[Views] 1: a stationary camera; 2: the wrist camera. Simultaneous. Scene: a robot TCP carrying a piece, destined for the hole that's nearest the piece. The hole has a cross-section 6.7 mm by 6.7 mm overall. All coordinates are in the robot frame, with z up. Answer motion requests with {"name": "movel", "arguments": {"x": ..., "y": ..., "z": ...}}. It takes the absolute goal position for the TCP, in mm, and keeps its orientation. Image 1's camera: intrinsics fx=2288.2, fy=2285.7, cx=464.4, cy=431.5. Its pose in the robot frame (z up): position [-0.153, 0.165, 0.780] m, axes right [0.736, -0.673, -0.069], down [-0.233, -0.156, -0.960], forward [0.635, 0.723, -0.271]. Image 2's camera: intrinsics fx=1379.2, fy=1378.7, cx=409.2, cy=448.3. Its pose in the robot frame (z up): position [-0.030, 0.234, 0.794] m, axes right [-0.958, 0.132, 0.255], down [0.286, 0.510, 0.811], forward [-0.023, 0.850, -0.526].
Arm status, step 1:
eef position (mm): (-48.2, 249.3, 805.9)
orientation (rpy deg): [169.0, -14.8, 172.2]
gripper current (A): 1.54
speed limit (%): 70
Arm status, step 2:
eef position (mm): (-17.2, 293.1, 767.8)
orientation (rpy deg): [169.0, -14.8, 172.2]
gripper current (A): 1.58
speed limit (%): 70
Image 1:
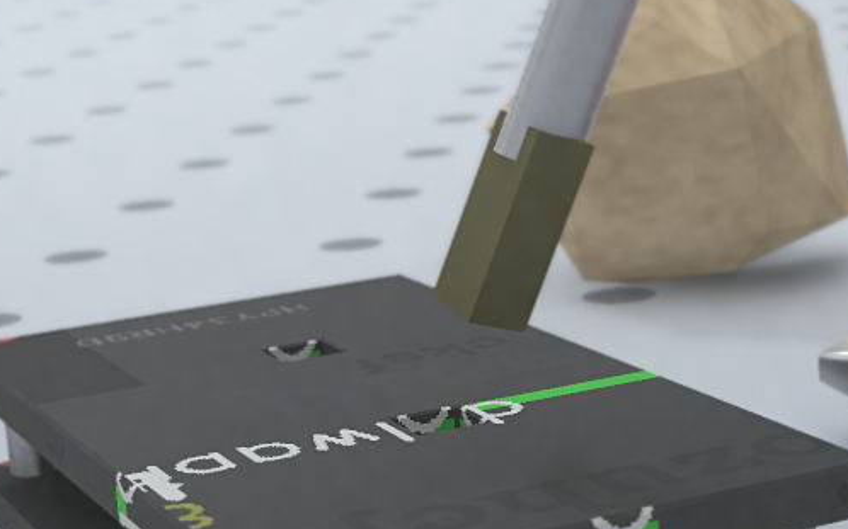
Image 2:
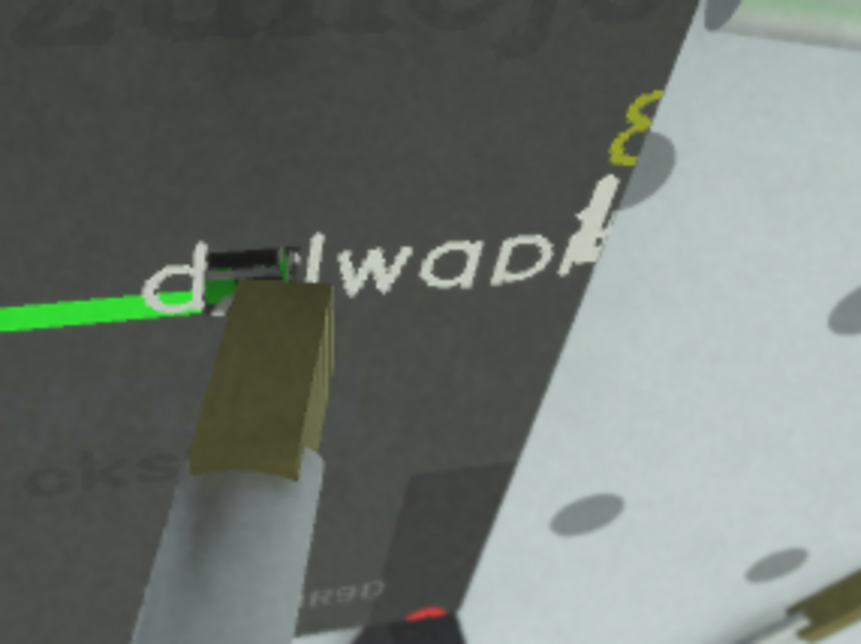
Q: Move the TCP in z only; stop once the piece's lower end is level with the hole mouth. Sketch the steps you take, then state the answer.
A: Now at (-17.2, 293.1, 767.8)
Move by (0.0, 0.0, -11.3)
x: -17.2 + 0.0 = -17.2
y: 293.1 + 0.0 = 293.1
z: 767.8 - 11.3 = 756.5
Answer: {"name": "movel", "arguments": {"x": -17.2, "y": 293.1, "z": 756.5}}
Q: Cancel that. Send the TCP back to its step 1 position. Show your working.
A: Now at (-17.2, 293.1, 767.8)
Move by (-31.0, -43.8, 38.1)
x: -17.2 - 31.0 = -48.2
y: 293.1 - 43.8 = 249.3
z: 767.8 + 38.1 = 805.9
Answer: {"name": "movel", "arguments": {"x": -48.2, "y": 249.3, "z": 805.9}}
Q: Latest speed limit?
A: 70%
